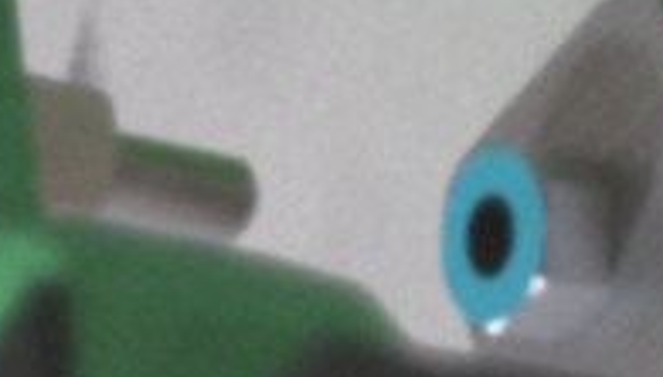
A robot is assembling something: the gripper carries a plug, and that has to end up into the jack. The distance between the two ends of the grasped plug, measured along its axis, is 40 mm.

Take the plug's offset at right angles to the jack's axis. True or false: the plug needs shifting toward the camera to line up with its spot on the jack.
False
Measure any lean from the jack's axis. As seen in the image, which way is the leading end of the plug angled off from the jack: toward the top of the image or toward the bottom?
bottom
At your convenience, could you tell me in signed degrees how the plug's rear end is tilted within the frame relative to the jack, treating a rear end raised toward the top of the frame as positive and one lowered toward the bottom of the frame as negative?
+5.0°
